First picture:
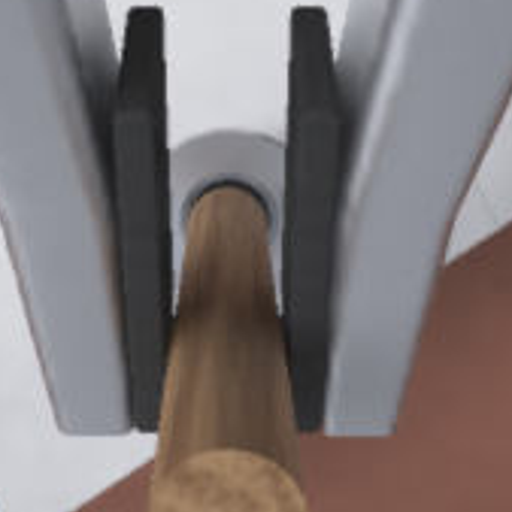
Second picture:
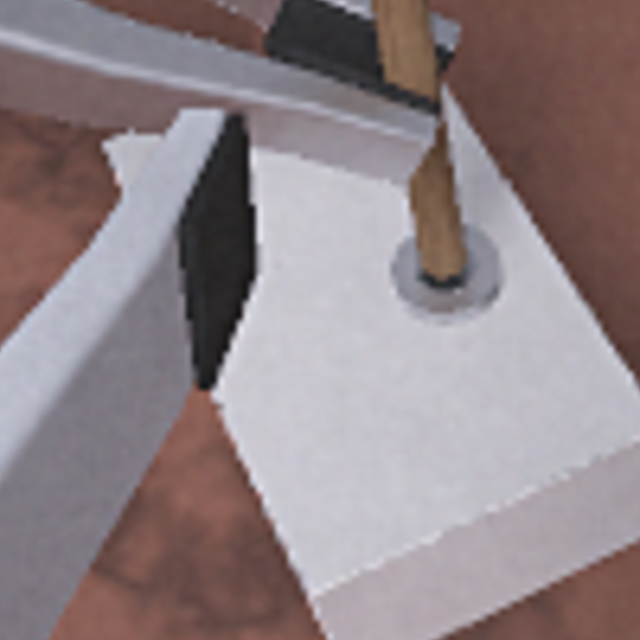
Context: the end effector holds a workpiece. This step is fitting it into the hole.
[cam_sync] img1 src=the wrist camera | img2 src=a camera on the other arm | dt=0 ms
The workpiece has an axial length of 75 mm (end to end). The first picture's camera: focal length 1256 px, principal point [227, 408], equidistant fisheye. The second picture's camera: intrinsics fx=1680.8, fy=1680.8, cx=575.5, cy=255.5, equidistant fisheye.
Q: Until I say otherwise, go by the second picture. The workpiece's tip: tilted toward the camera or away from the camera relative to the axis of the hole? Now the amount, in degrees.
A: 0°

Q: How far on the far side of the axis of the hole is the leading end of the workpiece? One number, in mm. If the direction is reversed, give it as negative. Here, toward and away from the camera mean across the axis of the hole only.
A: -0.2
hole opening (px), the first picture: [229, 220]
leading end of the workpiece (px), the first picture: [227, 225]
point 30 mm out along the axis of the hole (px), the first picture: [229, 290]
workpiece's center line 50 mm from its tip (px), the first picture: [227, 373]
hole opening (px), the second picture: [446, 266]
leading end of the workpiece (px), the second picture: [443, 257]
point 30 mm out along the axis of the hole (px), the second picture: [427, 162]
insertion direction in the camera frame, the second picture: [0.04, 0.58, 0.82]
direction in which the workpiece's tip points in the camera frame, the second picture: [0.04, 0.58, 0.82]
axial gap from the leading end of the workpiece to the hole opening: 3.1 mm
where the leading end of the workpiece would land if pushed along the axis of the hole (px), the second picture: [445, 267]
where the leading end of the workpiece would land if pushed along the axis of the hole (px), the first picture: [227, 220]

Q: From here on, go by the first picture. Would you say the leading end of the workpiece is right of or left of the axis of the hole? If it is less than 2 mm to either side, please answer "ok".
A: ok
